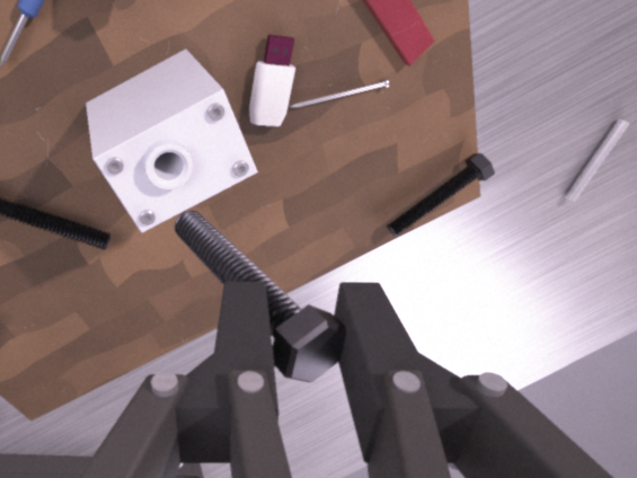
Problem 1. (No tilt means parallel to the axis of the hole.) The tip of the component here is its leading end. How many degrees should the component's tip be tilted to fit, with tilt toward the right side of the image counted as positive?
14°
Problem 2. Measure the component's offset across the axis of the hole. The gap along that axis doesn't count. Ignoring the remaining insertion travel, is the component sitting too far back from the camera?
Yes.
